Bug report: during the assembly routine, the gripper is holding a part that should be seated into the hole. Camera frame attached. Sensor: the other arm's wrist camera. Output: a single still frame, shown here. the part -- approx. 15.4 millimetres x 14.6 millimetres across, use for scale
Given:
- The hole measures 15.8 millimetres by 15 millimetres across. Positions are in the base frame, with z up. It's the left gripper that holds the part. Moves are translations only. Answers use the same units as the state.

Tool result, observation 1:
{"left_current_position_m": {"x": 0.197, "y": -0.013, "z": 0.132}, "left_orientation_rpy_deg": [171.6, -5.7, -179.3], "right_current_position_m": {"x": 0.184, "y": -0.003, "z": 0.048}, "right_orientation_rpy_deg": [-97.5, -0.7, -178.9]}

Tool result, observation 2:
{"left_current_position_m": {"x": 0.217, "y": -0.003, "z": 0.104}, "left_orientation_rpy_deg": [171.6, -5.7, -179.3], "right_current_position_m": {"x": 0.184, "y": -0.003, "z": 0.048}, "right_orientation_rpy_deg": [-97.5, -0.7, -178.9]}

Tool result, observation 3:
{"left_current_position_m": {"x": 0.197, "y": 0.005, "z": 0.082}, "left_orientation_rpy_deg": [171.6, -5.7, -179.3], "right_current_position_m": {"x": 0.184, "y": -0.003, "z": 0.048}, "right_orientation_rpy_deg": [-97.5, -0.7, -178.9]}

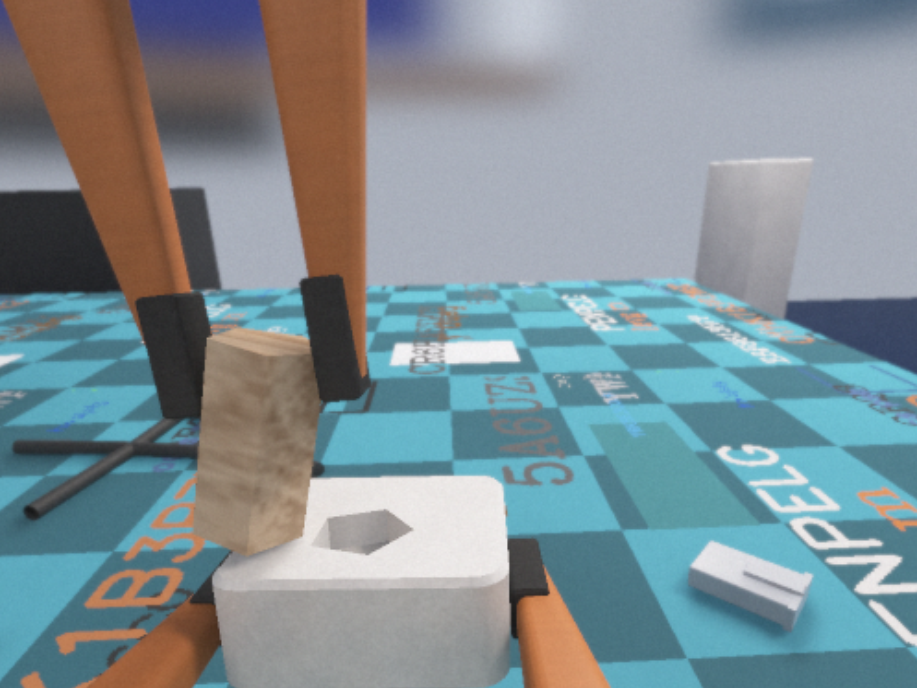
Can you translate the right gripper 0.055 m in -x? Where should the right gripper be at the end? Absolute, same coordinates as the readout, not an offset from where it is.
{"x": 0.129, "y": -0.003, "z": 0.048}
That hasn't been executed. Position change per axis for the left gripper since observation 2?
{"x": -0.020, "y": 0.008, "z": -0.022}
